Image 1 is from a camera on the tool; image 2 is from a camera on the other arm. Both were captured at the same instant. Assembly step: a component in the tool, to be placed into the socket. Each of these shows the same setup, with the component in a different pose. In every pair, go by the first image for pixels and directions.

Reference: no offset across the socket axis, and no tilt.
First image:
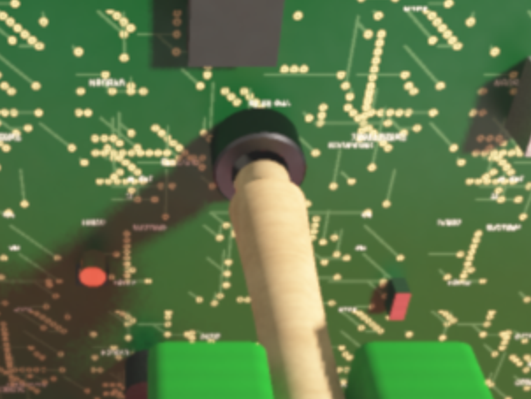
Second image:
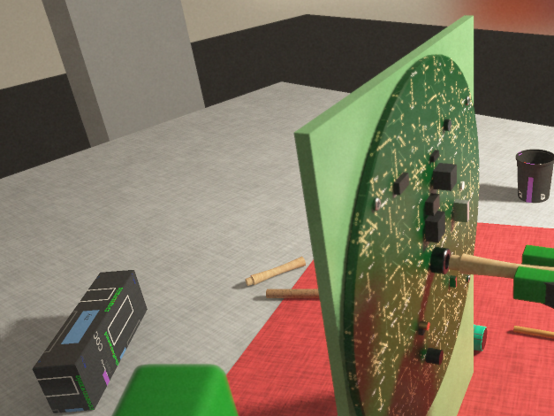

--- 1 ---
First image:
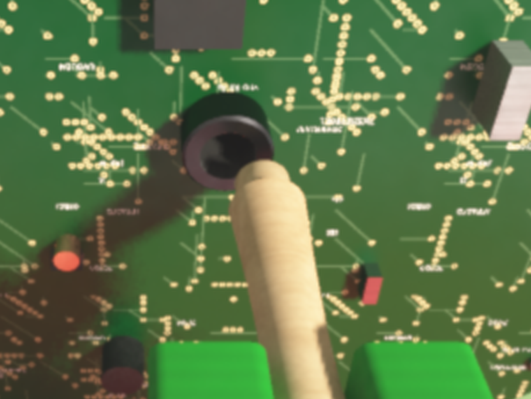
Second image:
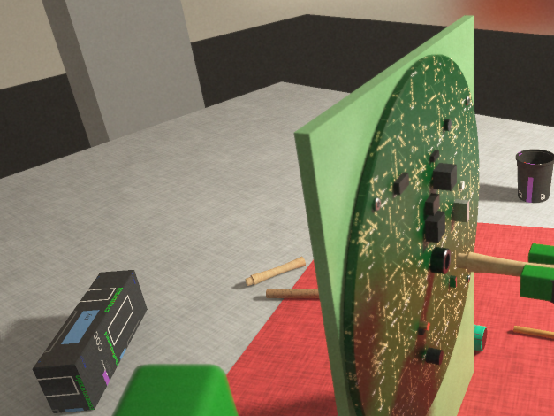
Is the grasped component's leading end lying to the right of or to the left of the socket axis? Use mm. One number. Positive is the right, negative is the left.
3.7
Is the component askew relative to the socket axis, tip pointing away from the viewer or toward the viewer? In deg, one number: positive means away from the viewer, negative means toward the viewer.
0
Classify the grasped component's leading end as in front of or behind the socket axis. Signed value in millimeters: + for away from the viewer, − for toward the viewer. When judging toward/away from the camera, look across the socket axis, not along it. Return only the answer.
2.0
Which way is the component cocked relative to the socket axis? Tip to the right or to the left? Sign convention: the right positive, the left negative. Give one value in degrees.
0
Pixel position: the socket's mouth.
(228, 156)
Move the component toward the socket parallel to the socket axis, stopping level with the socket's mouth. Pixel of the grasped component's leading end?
(257, 163)
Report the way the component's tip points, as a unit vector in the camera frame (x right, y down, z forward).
[0.00, -0.60, 0.80]
